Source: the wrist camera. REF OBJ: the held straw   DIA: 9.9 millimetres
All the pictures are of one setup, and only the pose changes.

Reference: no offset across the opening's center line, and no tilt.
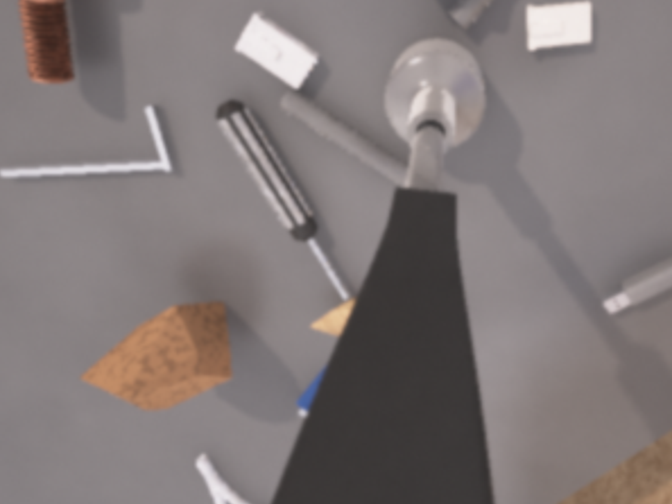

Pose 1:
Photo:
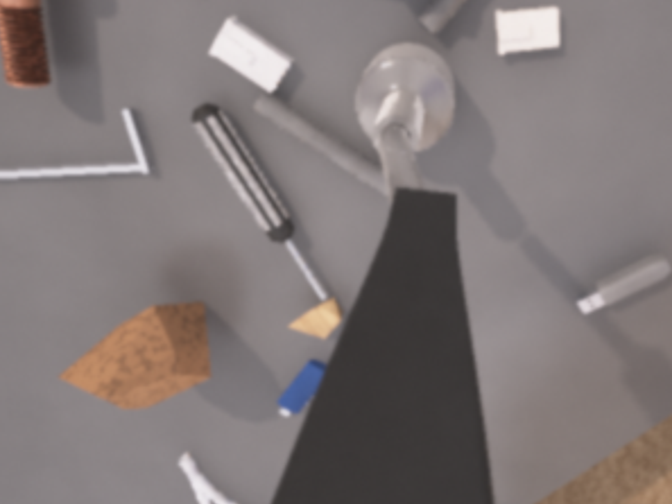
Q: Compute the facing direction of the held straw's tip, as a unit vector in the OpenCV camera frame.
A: [-0.19, -0.48, 0.86]

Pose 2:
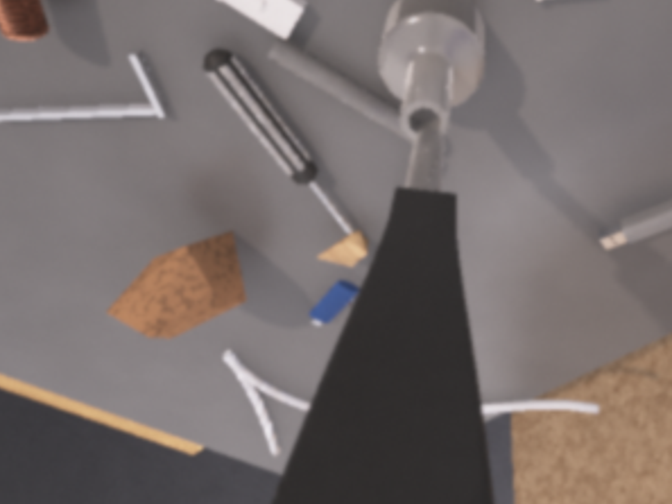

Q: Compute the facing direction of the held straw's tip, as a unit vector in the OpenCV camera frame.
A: [0.01, -0.46, 0.89]

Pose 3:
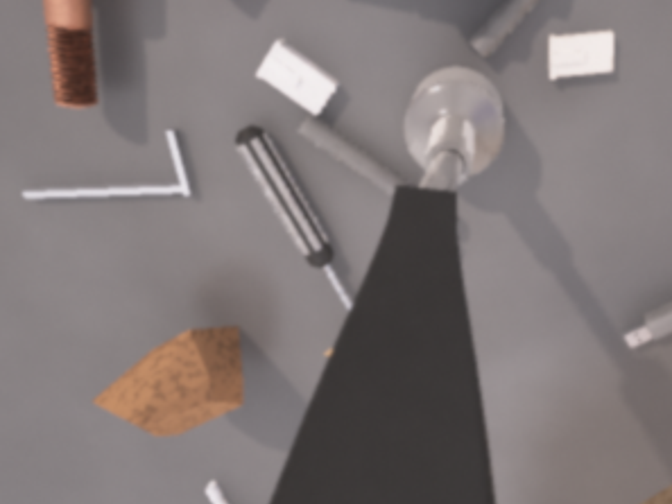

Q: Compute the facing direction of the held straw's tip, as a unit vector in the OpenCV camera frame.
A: [0.12, -0.35, 0.93]
